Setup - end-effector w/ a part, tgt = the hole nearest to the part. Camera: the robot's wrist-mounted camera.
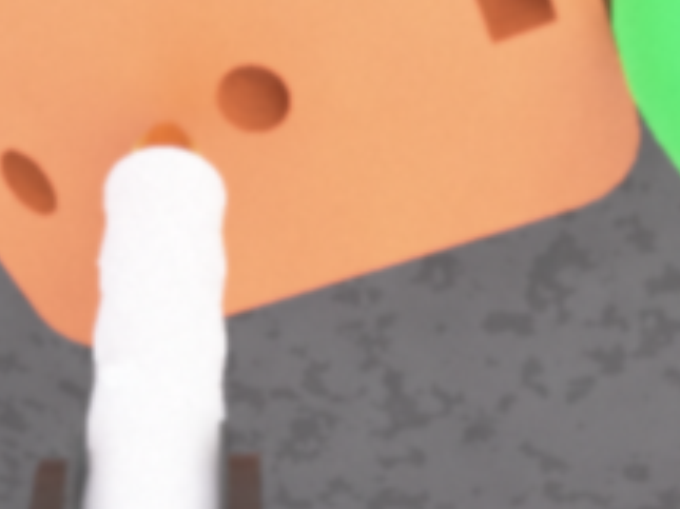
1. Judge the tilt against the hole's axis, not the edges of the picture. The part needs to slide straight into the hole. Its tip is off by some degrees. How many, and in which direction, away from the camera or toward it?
4 degrees, toward the camera.

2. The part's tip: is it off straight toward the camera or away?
Toward, by 4°.

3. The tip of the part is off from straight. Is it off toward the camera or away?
toward

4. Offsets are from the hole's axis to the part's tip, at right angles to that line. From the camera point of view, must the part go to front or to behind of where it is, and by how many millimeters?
To front, 6.6 mm

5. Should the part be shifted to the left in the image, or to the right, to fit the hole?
It should be shifted to the right.

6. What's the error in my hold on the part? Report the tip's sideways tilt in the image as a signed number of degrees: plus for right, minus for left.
-9°

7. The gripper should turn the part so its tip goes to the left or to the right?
So the tip goes to the right.
